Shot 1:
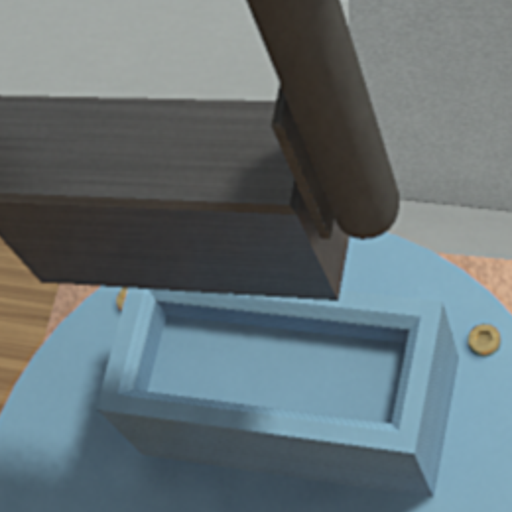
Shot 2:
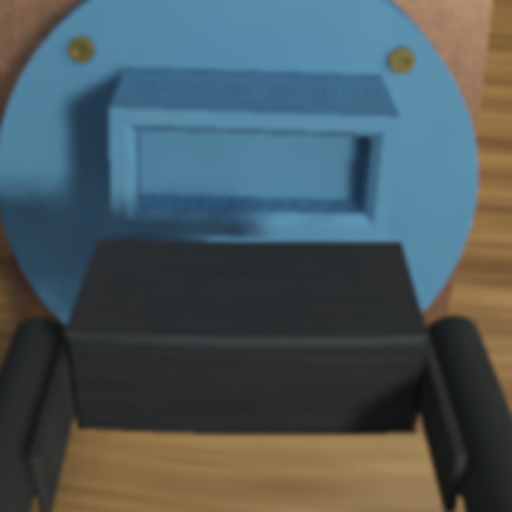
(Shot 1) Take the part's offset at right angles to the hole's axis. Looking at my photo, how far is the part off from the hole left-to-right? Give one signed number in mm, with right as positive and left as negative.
-0.7 mm

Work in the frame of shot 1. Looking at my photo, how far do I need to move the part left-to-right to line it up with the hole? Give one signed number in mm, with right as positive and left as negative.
+0.7 mm

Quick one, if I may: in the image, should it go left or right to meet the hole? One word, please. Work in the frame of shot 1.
right

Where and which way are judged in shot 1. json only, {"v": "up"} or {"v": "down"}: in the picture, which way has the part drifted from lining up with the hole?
{"v": "up"}

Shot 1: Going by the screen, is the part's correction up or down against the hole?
The correction is down on the screen.

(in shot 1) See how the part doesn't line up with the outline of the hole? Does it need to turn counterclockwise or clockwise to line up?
clockwise

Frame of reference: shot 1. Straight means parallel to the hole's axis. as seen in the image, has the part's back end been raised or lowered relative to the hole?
it's been raised.

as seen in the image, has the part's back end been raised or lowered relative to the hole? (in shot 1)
it's been raised.
